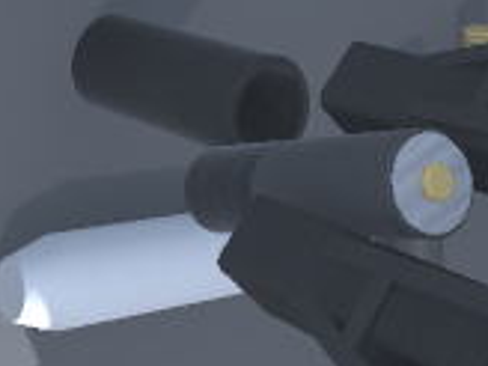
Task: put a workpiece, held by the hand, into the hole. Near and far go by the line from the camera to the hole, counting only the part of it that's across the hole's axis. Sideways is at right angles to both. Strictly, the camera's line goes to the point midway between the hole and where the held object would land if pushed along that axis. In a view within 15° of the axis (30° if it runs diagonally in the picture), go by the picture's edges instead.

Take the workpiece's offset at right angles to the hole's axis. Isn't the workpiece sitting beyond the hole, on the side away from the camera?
No
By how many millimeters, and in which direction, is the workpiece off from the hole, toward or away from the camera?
5.6 mm toward the camera
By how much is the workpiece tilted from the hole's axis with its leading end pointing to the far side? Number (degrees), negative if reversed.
16
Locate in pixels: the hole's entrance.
[270, 111]
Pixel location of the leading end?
[220, 189]
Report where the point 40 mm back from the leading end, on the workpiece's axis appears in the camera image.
[408, 183]
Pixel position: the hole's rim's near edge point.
[239, 99]
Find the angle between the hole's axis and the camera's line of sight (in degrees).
43°
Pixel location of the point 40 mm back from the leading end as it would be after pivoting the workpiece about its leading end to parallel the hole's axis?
[466, 292]
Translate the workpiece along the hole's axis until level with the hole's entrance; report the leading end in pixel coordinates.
[211, 186]
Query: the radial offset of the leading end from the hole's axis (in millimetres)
12.7 mm
